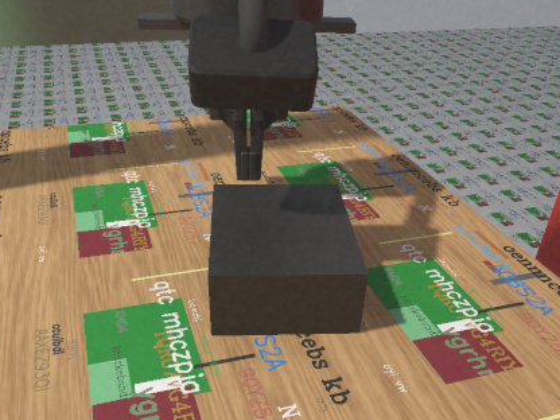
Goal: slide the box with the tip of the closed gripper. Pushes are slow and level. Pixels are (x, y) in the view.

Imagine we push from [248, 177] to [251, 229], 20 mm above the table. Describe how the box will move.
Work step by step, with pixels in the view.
In the view, it goes mostly down.
The center of mass is at [280, 252].
The push's line passes left of the center of mass.
Pushing down, left of the center of mass, turns it counterclockwise.
Answer: It slides, and turns counterclockwise by about 10° (seen from above).
